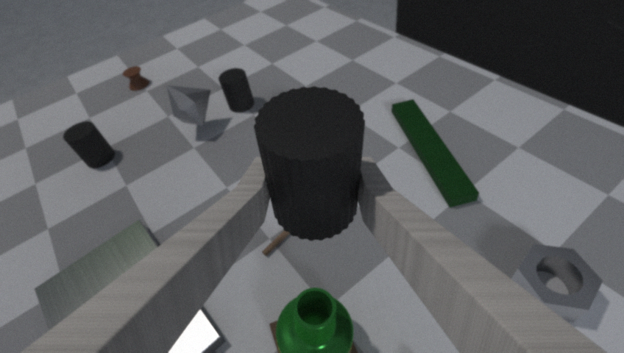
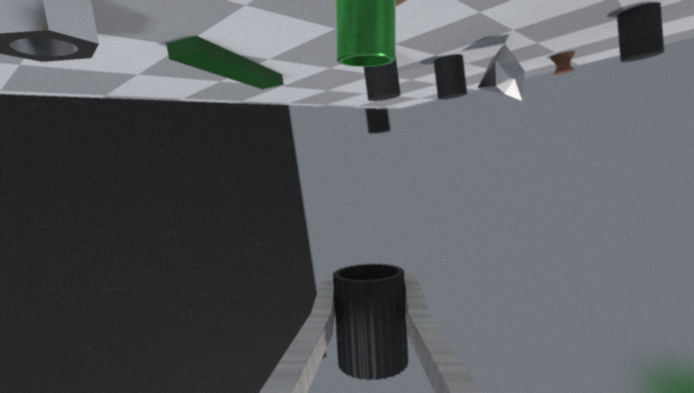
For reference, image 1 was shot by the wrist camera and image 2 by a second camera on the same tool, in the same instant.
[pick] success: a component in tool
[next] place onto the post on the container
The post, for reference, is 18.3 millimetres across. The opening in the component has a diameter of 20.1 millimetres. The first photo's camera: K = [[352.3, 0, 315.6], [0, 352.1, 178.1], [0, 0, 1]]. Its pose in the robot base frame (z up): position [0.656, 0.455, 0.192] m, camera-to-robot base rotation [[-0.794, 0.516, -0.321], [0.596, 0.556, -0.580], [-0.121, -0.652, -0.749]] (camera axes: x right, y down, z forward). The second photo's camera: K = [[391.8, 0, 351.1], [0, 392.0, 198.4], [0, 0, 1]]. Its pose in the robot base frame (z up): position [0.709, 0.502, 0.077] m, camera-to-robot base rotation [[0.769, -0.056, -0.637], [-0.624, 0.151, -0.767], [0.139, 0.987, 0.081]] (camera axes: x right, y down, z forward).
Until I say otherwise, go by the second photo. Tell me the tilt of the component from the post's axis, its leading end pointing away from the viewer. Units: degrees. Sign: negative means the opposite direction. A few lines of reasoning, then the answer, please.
If it were straight, the component would be seen about 109° from end-on
It's seen about 104° from end-on
Its back end leans 109 - 104 = 5° toward the viewer, so its leading end points away from the viewer
So: 5
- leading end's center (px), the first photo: (315, 203)
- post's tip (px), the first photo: (314, 307)
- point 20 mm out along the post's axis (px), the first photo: (314, 284)
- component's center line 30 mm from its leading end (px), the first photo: (309, 123)
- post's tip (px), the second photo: (366, 61)
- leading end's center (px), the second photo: (368, 271)
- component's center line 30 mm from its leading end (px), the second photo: (372, 358)
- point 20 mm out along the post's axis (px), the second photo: (366, 126)
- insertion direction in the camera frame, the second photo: [-0.02, -0.99, -0.14]
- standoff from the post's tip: 68.2 mm
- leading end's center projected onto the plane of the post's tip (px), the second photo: (366, 61)
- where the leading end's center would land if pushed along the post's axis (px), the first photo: (314, 307)
